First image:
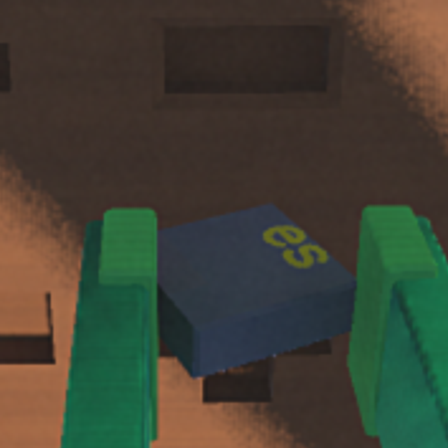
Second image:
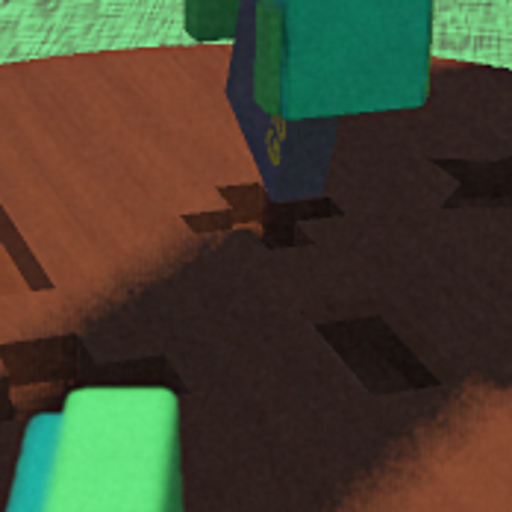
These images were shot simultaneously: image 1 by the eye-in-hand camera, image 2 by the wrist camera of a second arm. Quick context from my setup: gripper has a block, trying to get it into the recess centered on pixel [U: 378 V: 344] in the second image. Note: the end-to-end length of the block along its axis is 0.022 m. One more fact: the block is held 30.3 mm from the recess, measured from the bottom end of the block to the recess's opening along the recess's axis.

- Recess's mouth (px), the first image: (247, 64)
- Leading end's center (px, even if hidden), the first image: (196, 243)
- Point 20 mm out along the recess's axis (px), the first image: (259, 113)
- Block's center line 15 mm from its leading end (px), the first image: (250, 300)
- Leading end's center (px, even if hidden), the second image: (272, 145)
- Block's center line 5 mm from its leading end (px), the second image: (276, 121)
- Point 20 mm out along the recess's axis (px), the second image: (384, 222)
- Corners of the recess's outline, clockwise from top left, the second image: (312, 313), (379, 303), (447, 377), (377, 388)
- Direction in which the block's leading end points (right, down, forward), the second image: [-0.16, 0.63, 0.76]
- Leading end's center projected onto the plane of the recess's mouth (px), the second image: (266, 331)
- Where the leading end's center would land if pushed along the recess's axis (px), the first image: (189, 150)

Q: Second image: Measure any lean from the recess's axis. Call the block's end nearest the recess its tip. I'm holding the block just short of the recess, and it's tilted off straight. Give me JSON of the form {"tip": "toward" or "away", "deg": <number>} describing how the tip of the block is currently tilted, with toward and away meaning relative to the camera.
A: {"tip": "away", "deg": 23}

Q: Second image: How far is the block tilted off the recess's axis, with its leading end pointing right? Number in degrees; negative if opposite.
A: -7

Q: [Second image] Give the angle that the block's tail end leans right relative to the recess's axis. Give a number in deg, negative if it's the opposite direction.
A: 7

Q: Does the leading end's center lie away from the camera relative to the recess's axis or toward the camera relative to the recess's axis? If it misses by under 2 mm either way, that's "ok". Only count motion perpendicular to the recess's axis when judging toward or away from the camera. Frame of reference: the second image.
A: Away

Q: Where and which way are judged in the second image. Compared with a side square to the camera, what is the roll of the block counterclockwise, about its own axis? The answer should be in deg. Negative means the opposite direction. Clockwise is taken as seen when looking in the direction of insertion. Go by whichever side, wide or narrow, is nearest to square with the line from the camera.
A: 26

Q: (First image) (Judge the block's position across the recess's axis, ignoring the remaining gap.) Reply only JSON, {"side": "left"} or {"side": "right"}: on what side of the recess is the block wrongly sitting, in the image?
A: {"side": "left"}

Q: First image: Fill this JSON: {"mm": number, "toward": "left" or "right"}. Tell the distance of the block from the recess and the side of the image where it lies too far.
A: {"mm": 11.0, "toward": "left"}
